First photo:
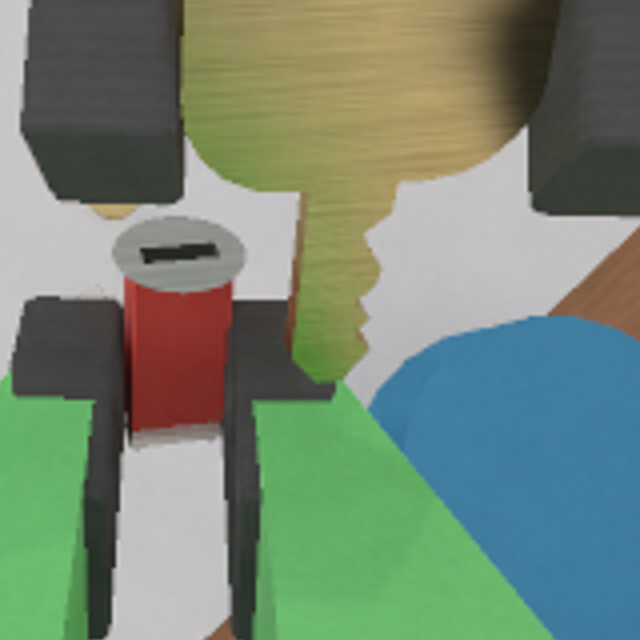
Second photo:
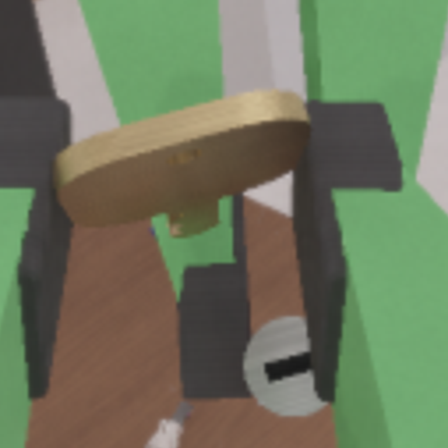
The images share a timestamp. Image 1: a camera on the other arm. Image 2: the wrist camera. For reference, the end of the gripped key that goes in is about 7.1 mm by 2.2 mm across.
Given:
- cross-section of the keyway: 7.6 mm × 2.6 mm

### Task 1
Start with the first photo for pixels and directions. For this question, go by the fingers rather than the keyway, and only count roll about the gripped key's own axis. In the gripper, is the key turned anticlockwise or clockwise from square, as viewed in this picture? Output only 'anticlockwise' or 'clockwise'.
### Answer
anticlockwise
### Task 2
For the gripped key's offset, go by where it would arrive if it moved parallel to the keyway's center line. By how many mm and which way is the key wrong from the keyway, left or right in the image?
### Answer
14.1 mm right
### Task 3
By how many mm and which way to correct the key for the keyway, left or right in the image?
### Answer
14.1 mm left
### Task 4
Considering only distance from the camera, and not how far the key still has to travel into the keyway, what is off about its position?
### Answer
It is too close to the camera
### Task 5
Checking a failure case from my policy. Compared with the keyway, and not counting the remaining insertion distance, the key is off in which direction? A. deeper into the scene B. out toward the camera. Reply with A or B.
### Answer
B
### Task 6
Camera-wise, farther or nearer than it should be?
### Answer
Nearer
